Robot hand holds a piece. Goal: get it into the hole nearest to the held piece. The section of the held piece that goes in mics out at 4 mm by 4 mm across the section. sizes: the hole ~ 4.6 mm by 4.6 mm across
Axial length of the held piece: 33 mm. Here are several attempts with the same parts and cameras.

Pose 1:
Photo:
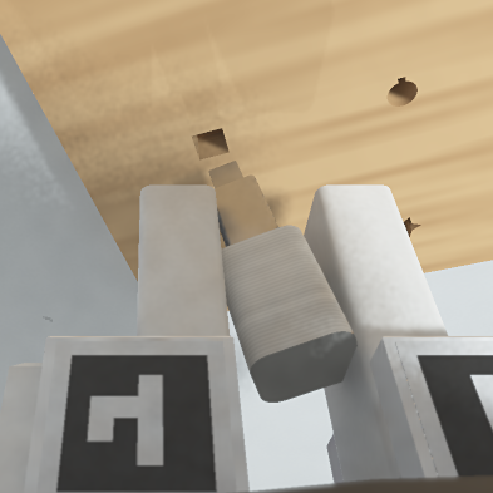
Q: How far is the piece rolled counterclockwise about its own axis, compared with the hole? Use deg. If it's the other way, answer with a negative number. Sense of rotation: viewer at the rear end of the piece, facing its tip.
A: +1
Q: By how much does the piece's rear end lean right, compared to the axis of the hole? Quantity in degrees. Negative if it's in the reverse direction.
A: +10
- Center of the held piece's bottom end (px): (225, 175)
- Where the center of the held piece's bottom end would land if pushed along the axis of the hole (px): (221, 147)
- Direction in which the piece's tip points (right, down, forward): [-0.17, -0.70, 0.70]
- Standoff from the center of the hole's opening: 6.4 mm

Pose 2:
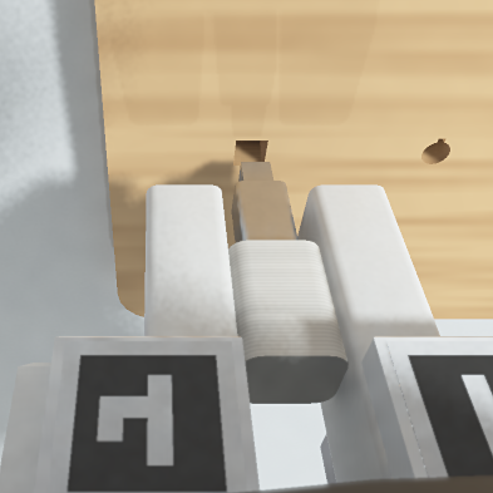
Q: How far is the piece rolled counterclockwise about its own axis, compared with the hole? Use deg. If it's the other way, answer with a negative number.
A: 0
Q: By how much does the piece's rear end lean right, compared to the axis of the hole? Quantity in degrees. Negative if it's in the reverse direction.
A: 0
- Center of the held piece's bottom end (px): (253, 172)
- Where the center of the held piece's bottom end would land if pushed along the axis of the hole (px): (250, 153)
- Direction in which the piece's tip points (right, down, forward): [0.00, -0.75, 0.66]
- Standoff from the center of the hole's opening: 4.4 mm

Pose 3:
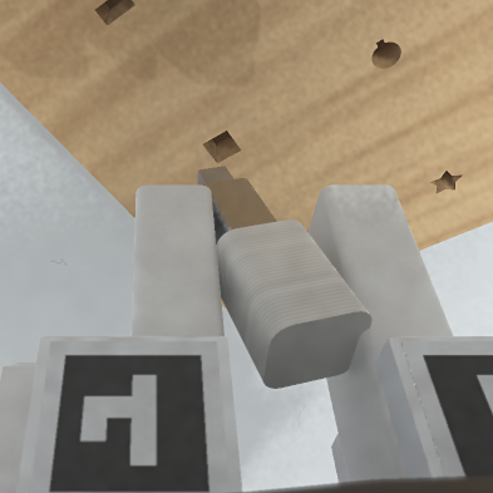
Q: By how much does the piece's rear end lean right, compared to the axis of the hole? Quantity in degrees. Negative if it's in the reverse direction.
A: +17
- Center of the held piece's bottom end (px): (210, 179)
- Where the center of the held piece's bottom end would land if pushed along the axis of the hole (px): (207, 129)
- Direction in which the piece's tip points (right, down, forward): [-0.25, -0.63, 0.74]
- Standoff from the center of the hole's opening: 12.7 mm

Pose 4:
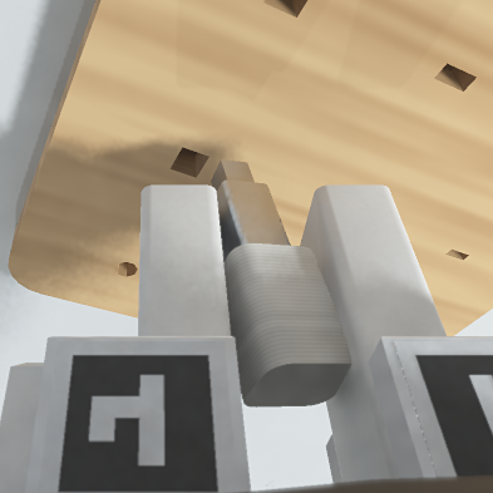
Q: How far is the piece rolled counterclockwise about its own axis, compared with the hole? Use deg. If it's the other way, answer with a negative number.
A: +8
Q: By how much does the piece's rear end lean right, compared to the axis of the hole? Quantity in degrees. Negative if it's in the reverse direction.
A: +8
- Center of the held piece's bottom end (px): (228, 171)
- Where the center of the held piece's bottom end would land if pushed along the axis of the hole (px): (224, 136)
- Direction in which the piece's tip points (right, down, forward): [-0.15, -0.78, 0.61]
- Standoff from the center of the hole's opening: 8.0 mm

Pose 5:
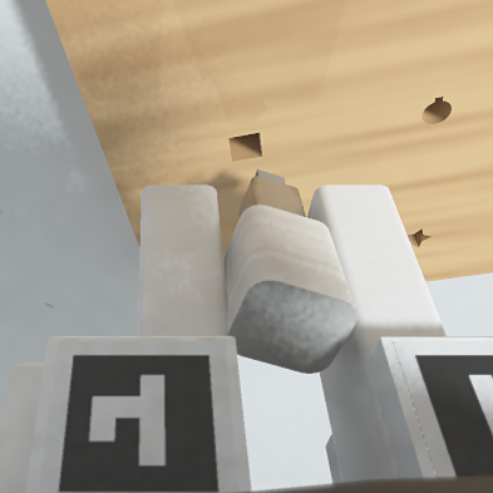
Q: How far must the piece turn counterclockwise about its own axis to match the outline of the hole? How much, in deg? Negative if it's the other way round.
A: +28
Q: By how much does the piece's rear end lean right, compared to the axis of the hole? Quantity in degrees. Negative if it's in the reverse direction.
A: -1
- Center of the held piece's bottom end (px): (265, 185)
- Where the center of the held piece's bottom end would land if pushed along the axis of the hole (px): (260, 155)
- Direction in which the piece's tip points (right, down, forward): [0.09, -0.53, 0.84]
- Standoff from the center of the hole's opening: 6.6 mm
